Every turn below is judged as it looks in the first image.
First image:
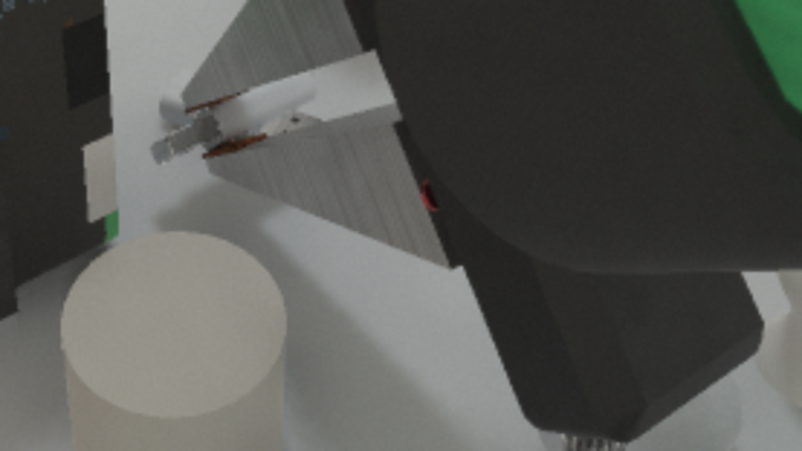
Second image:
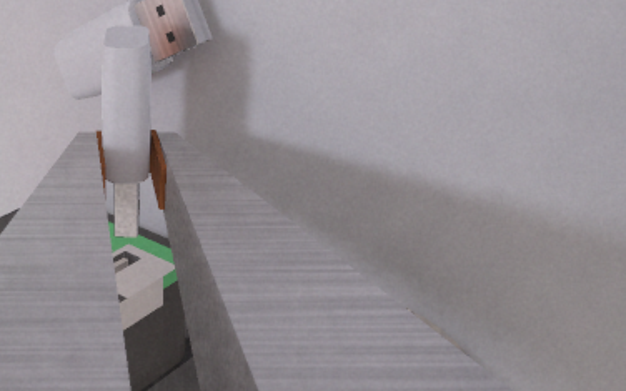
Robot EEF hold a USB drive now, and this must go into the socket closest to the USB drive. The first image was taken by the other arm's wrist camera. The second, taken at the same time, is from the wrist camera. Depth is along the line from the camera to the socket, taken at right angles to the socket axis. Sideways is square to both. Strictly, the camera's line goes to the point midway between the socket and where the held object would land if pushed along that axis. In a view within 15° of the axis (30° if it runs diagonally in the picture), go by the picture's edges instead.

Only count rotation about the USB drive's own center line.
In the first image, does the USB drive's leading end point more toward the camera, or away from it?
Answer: toward
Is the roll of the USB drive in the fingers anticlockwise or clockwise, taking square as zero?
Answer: anticlockwise
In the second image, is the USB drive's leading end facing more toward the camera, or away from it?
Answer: away
